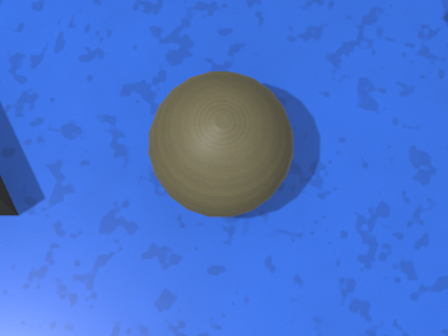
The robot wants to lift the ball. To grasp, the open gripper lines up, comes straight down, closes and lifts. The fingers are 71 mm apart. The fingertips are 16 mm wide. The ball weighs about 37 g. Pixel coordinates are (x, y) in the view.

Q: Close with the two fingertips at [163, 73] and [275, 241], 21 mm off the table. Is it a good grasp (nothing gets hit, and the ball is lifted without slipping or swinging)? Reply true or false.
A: true
